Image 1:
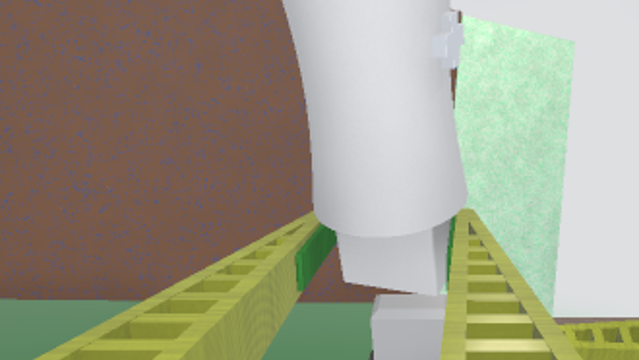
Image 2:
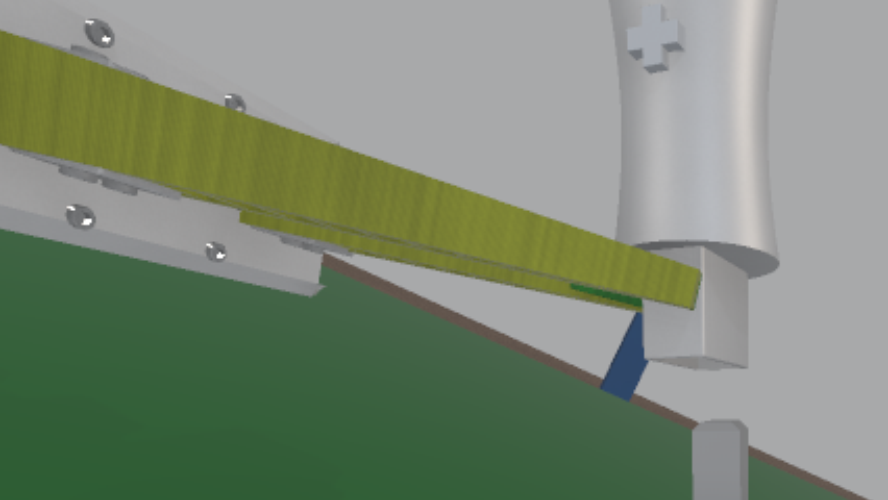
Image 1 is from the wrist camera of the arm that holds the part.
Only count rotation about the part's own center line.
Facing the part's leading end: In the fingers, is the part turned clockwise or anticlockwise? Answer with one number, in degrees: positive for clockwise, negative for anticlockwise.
-18
